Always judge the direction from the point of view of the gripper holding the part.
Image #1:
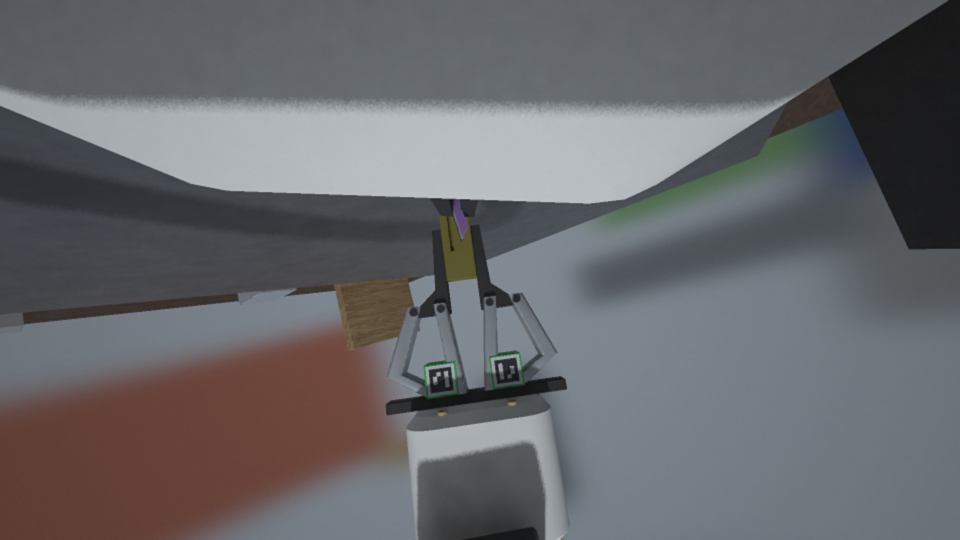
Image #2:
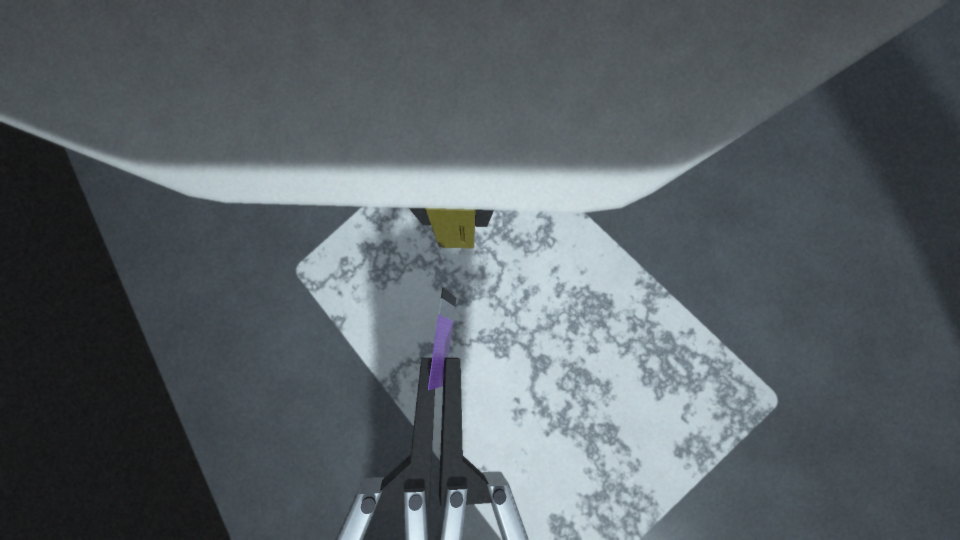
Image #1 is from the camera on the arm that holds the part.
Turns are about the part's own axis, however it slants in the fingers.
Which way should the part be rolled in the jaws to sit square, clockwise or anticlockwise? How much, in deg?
clockwise, 20 degrees
